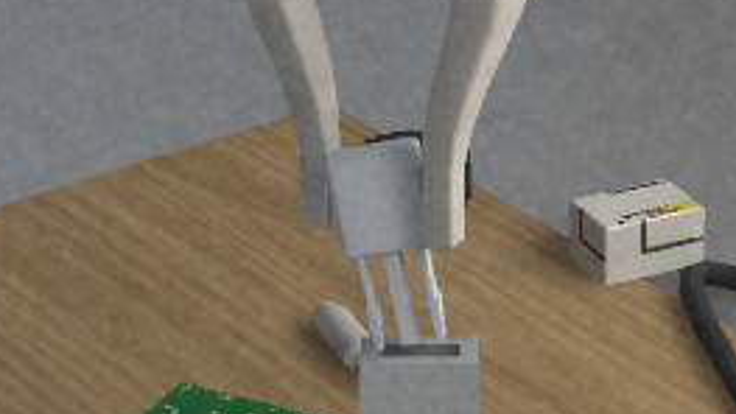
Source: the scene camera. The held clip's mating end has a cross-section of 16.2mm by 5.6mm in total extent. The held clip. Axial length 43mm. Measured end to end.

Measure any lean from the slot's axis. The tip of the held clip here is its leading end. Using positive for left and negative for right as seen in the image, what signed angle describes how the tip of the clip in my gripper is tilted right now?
-10.7°

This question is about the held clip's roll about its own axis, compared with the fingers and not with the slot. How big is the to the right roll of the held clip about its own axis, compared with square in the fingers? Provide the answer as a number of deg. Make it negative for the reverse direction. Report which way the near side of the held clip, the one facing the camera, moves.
+26.4
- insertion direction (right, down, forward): [0.04, 0.93, 0.36]
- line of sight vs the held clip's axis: 72.7°
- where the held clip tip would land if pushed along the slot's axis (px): [411, 353]
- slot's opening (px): [419, 350]

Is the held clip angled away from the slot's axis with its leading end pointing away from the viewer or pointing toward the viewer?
toward

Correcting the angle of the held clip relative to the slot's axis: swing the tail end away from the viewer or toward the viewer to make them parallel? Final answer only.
toward
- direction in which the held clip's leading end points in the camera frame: [0.22, 0.94, 0.25]
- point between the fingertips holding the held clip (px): [381, 235]
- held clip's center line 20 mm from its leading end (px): [392, 252]
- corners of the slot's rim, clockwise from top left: [378, 343], [461, 343], [460, 356], [376, 356]
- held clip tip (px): [411, 342]
